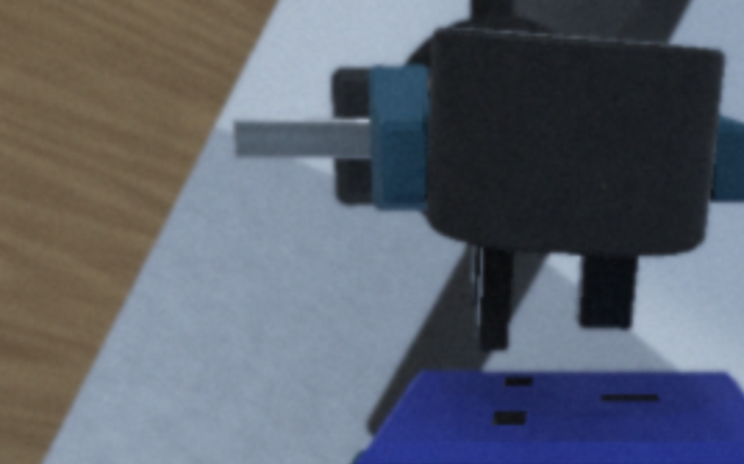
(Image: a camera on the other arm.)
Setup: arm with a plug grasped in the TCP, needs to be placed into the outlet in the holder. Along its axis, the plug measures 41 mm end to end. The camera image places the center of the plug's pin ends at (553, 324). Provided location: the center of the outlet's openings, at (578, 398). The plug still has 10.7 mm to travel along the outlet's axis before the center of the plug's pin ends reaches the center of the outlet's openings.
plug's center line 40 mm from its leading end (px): (573, 42)
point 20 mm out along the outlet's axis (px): (578, 262)
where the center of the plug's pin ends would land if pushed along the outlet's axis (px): (553, 395)
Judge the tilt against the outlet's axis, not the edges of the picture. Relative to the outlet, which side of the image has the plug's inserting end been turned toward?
Left
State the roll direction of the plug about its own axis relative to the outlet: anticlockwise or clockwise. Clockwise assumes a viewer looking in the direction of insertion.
anticlockwise
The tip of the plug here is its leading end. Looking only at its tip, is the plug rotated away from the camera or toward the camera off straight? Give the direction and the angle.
Away from the camera, 6°
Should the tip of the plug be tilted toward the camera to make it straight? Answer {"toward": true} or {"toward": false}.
{"toward": true}
